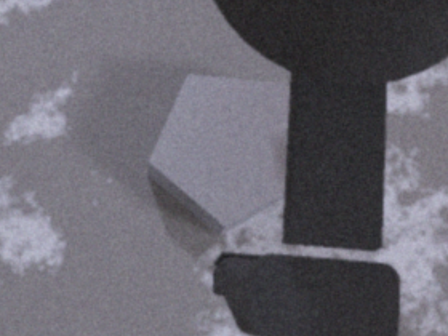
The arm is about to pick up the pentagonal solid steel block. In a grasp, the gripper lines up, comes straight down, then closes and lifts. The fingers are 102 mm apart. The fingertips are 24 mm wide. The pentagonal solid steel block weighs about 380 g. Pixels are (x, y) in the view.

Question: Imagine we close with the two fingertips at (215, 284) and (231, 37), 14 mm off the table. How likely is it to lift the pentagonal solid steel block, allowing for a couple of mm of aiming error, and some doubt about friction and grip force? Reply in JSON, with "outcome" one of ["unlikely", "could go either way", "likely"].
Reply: {"outcome": "likely"}
